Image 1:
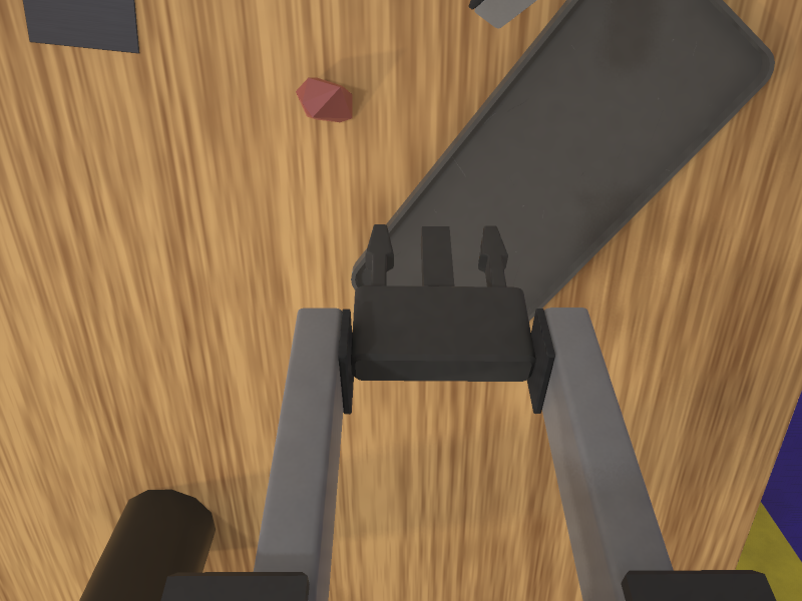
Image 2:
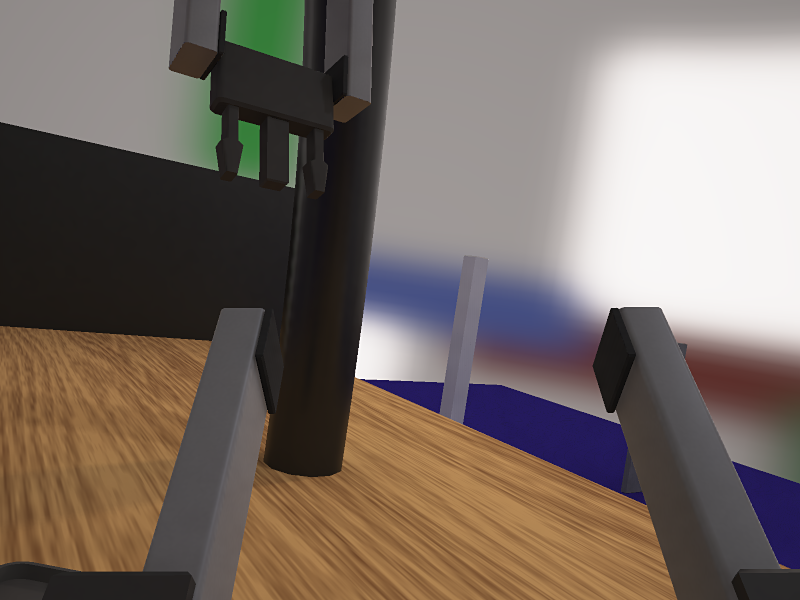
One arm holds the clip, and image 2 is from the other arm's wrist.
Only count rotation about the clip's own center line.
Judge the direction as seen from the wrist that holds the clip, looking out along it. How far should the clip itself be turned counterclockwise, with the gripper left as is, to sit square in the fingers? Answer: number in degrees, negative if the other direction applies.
1
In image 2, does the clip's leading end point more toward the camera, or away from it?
Toward
